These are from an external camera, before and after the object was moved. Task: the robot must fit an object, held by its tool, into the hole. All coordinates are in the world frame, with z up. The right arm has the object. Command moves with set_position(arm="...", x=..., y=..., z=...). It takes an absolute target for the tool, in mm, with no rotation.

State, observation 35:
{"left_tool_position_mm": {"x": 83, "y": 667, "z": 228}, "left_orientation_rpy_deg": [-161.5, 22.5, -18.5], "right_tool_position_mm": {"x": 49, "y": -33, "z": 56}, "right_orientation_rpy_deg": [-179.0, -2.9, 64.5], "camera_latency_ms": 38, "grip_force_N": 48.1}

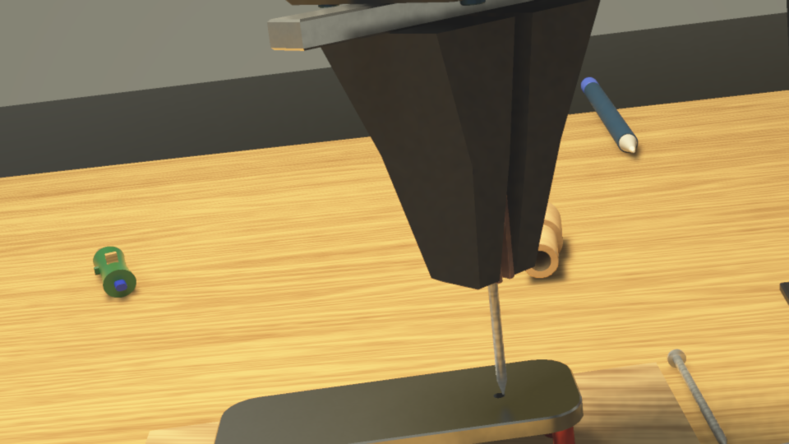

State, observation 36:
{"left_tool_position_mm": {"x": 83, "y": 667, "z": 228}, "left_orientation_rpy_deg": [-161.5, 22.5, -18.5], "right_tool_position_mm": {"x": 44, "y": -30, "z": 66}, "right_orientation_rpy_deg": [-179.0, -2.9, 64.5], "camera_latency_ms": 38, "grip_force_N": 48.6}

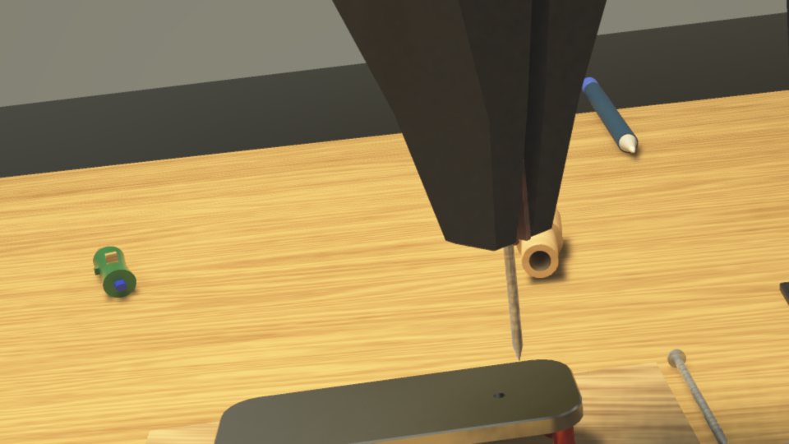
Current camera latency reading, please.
38 ms

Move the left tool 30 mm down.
set_position(arm="left", x=83, y=667, z=198)
